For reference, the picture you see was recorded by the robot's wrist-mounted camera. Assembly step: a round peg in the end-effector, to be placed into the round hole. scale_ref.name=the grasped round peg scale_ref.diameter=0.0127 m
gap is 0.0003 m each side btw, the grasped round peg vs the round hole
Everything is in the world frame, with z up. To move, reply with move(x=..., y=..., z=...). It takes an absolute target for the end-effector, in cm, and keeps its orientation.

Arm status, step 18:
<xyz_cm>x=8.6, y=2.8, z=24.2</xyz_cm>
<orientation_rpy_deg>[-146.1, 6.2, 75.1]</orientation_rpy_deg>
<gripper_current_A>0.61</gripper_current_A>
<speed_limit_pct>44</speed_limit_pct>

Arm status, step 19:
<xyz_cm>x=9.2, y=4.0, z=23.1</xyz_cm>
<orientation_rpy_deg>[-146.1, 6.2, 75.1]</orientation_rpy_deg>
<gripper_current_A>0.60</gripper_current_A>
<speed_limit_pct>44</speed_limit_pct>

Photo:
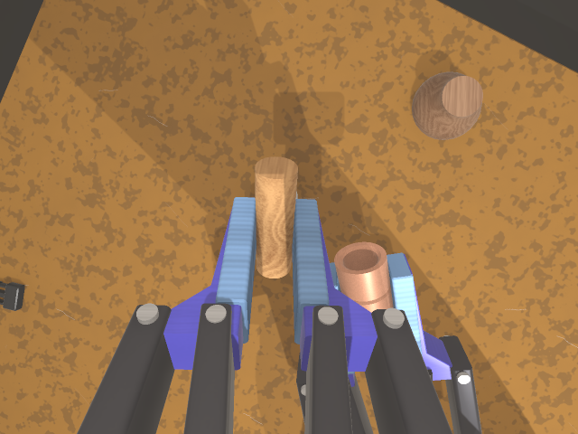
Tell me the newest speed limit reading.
44%
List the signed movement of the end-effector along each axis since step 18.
x=0.6, y=1.2, z=-1.1
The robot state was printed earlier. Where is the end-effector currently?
x=9.2, y=4.0, z=23.1
